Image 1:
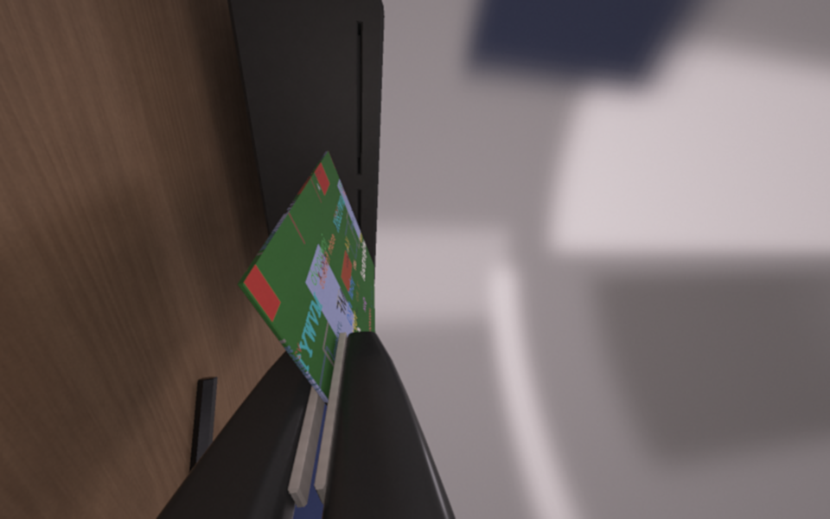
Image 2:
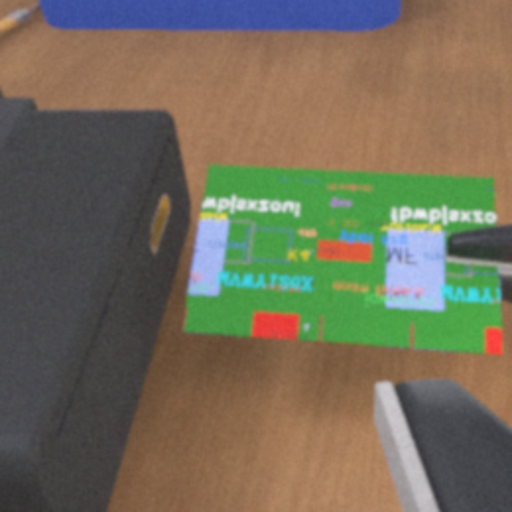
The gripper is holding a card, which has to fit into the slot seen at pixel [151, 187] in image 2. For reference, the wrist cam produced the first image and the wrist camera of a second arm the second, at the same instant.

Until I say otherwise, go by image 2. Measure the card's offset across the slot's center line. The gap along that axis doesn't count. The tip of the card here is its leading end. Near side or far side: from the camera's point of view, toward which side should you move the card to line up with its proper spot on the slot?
Far side
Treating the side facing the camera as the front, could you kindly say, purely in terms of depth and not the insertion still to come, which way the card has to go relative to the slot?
Toward the back
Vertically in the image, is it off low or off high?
Low
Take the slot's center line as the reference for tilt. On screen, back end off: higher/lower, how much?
Lower, 2°
